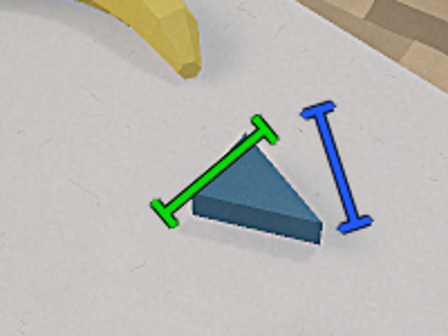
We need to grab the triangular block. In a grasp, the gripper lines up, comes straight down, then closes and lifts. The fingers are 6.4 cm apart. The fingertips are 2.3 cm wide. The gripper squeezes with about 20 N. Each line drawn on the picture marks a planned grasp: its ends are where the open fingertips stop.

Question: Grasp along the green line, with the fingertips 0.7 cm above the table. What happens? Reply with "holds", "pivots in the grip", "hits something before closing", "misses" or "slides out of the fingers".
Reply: holds
